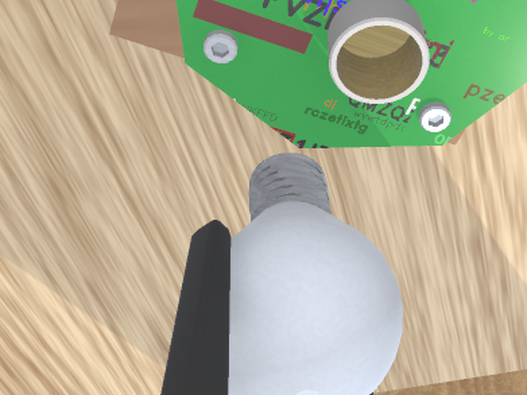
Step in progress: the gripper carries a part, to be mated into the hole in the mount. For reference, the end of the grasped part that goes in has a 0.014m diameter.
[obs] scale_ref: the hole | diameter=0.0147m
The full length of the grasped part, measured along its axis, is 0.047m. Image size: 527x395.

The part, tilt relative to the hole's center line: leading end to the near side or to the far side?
Far side
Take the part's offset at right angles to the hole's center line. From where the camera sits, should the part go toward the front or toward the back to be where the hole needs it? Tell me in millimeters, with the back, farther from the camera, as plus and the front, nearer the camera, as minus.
-18.8 mm
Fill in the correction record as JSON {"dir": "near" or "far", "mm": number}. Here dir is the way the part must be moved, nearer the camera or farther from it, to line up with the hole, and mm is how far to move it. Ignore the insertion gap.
{"dir": "near", "mm": 18.8}
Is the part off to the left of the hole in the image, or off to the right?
It's off to the left.
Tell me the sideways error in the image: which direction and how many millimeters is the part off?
Left, 17.0 mm
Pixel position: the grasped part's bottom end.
(287, 182)
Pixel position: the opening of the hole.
(379, 63)
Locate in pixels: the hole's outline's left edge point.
(336, 65)
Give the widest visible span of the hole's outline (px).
87
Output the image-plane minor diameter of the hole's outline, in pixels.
73
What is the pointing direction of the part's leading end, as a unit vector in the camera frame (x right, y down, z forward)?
[-0.09, -0.60, 0.79]
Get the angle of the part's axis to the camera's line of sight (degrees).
38
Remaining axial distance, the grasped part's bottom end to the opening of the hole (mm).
7.7 mm
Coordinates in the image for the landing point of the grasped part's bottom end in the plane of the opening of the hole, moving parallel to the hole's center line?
(288, 155)
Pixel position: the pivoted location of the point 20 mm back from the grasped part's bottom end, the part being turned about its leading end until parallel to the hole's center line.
(286, 263)
